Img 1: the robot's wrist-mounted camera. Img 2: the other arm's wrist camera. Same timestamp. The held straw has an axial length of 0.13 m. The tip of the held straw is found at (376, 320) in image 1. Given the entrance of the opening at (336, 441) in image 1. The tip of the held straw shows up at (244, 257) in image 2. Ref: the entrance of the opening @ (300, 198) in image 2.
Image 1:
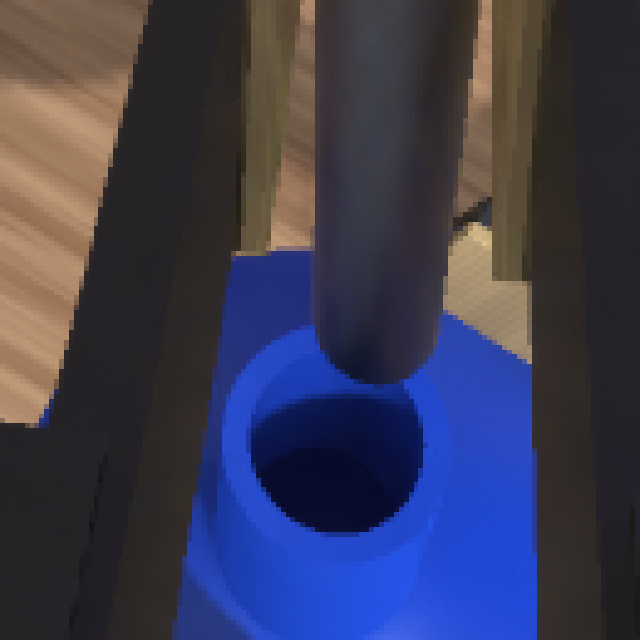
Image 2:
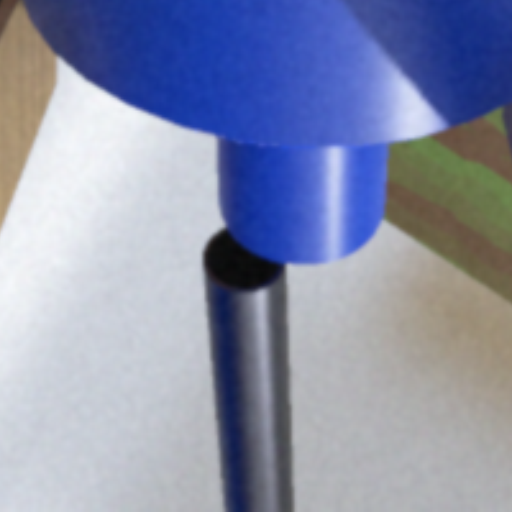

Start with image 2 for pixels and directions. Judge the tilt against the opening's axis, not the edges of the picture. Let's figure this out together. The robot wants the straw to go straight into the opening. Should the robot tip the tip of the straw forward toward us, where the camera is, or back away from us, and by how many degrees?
Back away from us, 2 degrees.
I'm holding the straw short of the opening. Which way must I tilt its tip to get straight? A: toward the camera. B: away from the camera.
B
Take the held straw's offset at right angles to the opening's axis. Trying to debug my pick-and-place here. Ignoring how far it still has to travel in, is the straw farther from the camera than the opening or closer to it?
Farther
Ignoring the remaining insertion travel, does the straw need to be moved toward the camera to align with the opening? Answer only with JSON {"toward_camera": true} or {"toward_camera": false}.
{"toward_camera": true}
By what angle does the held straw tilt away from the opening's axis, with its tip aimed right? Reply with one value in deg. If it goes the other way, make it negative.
-1
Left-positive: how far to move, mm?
-7 mm
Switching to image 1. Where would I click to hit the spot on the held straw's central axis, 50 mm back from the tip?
(392, 81)
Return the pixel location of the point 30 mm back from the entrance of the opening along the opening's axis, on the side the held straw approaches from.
(359, 329)
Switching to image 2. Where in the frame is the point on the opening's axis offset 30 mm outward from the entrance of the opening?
(299, 359)
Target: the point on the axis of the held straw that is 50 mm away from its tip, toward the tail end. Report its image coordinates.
(257, 477)
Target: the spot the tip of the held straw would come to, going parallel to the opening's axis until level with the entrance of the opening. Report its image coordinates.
(242, 189)
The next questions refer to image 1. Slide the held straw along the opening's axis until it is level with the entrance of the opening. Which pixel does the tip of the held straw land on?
(366, 364)
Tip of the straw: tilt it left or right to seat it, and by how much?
Left by 3°
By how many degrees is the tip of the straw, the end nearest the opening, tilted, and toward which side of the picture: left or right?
3° to the right
